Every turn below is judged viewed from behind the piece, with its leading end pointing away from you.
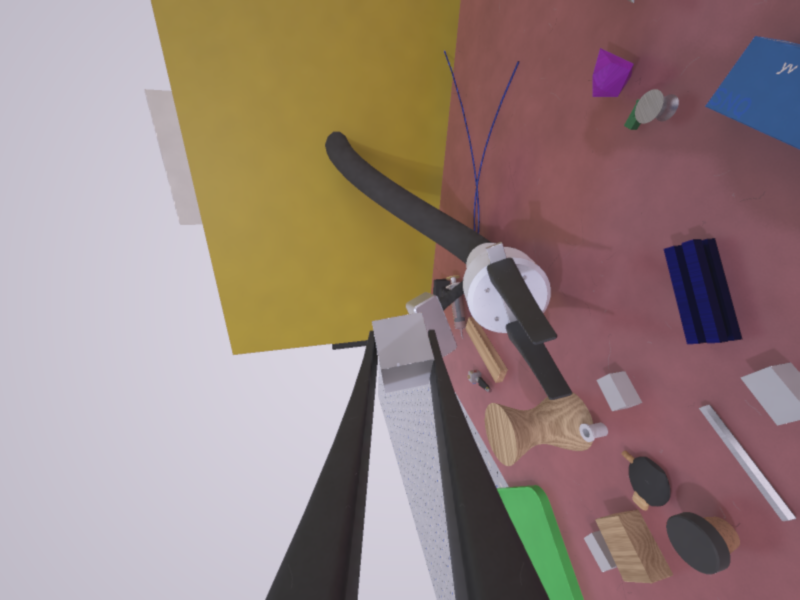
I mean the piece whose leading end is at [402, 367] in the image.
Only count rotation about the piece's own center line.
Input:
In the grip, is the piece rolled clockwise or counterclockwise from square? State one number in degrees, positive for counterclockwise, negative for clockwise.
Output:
11
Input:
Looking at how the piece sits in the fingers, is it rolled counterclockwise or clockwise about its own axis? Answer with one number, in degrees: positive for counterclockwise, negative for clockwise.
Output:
11
